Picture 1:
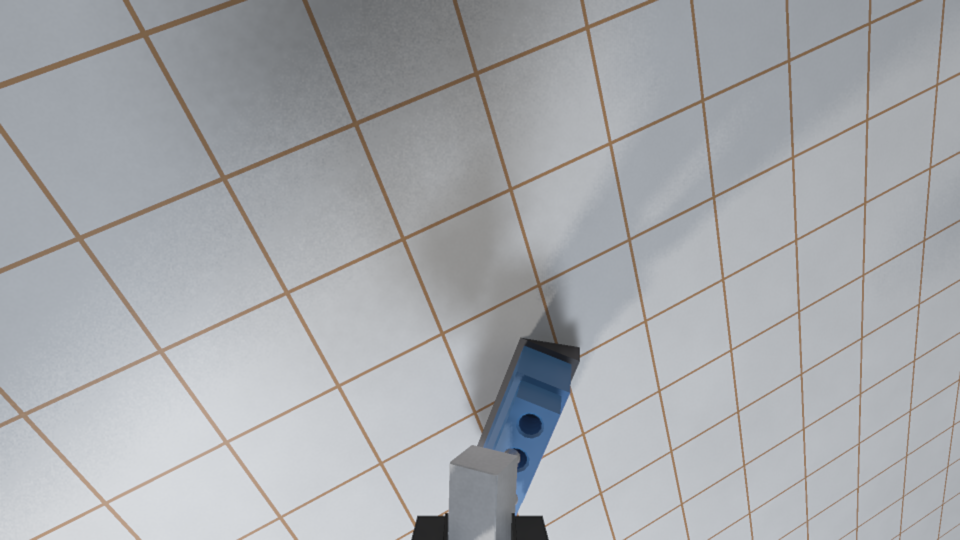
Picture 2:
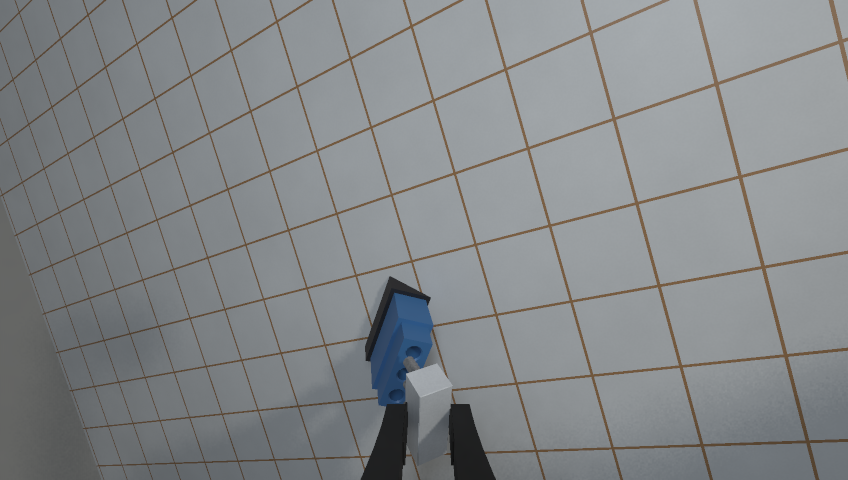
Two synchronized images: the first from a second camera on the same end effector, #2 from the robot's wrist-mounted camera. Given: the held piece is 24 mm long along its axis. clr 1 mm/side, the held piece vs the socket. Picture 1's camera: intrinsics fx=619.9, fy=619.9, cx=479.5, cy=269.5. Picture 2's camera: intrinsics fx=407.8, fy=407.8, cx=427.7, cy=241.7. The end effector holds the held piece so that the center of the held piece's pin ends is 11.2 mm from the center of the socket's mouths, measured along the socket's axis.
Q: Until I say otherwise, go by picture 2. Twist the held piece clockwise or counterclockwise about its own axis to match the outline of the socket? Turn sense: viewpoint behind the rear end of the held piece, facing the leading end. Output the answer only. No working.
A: Clockwise
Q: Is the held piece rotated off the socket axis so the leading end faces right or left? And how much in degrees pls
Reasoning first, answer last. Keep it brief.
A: Leading end at (408, 382)
20 mm back along its center line: (429, 419)
If it were straight, that would be at (414, 419)
The difference has a component of 15.3 px right
At about 2.66 px/mm, that's 15.3 / 2.66 = 5.8 mm
Its rear end leans asin(5.8 / 20) = 17° that way, so its leading end points left
So: Left, 17°
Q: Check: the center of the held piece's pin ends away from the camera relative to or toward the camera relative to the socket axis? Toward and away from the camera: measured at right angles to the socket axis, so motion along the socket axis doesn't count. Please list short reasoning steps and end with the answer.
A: Picture 2: leading end at (408, 382), socket at (405, 375)
Picture 1: leading end at (510, 497), socket at (515, 459)
Let g be the gap along the axis, d the offset away from picture 2's camera, and s the offset to the right in picture 2
s ≈ 0.8 mm
In picture 2 it looks 3.2 mm out along the axis: 0.64 g + 0.77 d = 3.2
In picture 1 it looks 10.2 mm out along the axis: 0.5 g - 0.83 d + 0.24 s = 10.2
Solving: g = 11.3 mm, d = -5.2 mm
So: Toward
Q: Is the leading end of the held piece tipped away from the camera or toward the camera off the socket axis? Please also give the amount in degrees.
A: Toward, 7°
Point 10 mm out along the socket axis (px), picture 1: (511, 478)
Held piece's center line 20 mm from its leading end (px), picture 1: (478, 532)
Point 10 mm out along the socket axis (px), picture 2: (407, 390)
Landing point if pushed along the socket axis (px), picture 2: (405, 365)
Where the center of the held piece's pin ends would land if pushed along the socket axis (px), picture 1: (514, 475)
